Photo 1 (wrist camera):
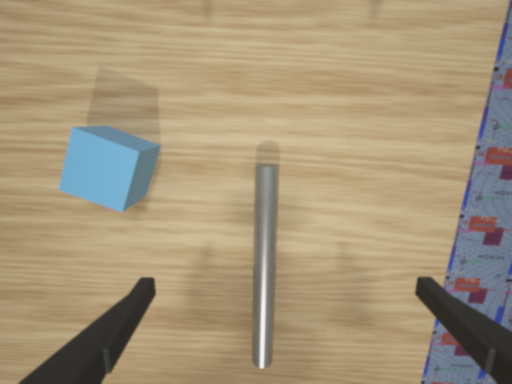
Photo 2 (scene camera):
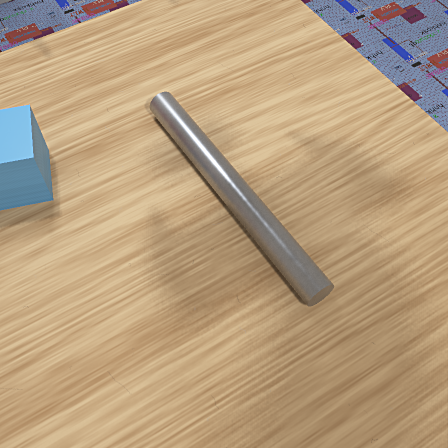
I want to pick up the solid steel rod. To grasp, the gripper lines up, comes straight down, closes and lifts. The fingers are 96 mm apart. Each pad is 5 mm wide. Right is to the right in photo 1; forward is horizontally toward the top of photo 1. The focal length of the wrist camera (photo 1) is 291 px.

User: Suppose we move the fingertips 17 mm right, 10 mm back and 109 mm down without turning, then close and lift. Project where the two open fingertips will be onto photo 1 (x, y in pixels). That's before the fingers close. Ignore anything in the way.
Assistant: [229, 215] and [358, 215]

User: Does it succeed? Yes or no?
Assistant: No
